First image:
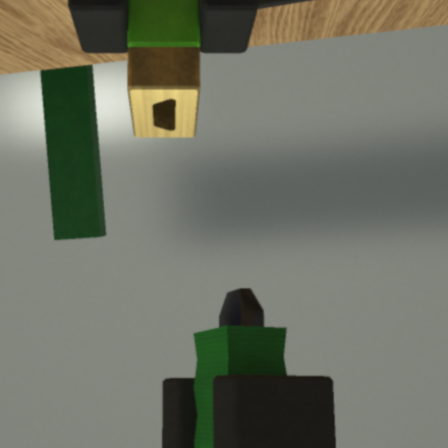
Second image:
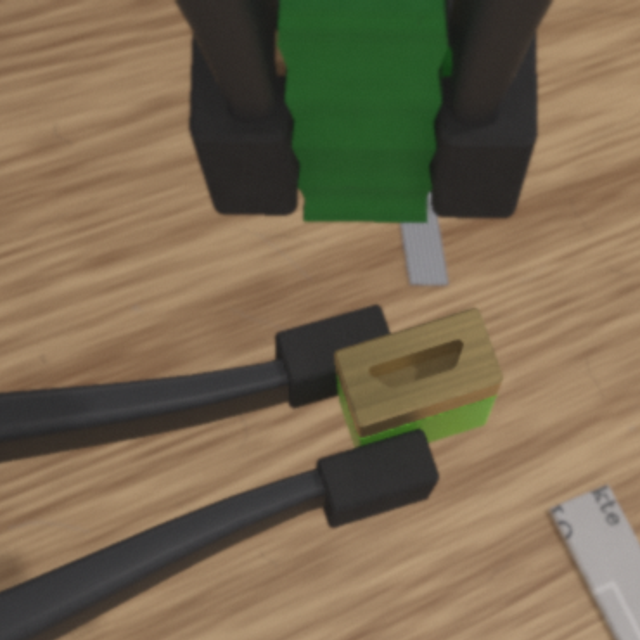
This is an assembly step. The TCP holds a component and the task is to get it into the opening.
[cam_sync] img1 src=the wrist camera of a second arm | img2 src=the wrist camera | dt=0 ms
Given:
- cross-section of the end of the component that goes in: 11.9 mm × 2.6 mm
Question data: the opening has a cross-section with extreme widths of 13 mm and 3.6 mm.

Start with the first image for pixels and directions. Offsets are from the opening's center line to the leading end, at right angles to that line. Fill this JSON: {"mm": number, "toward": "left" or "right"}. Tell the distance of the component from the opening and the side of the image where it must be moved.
{"mm": 10.8, "toward": "left"}

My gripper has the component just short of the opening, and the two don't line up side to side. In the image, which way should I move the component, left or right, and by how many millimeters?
Left, 10.8 mm

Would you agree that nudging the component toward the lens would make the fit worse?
Yes

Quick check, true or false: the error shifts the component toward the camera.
True

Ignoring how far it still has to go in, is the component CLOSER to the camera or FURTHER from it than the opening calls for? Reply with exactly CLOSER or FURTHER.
CLOSER
